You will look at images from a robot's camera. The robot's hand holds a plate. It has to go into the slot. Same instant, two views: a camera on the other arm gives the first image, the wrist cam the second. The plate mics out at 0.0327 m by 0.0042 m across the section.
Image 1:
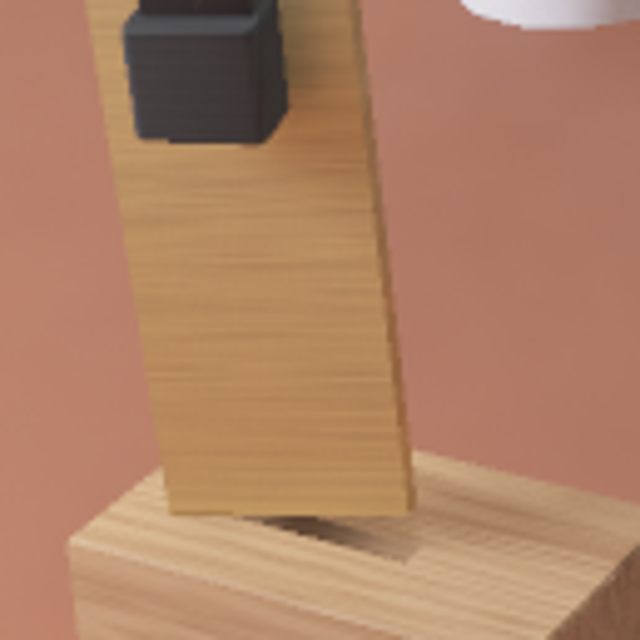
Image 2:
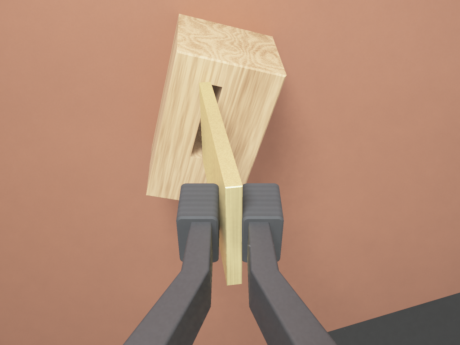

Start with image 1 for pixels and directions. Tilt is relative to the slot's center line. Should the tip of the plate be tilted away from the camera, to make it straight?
Yes
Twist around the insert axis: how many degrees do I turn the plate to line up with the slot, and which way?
15.2°, clockwise
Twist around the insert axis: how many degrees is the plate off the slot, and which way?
15.2°, counterclockwise
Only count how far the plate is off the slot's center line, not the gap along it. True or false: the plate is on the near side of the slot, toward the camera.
False
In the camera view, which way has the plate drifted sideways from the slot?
To the left
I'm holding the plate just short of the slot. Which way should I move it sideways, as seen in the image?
Right.
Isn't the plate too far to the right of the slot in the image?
No
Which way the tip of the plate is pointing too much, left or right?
It points too much to the right.
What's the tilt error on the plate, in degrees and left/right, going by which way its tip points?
3.8° right
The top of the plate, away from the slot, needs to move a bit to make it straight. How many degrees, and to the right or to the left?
3.8° to the right
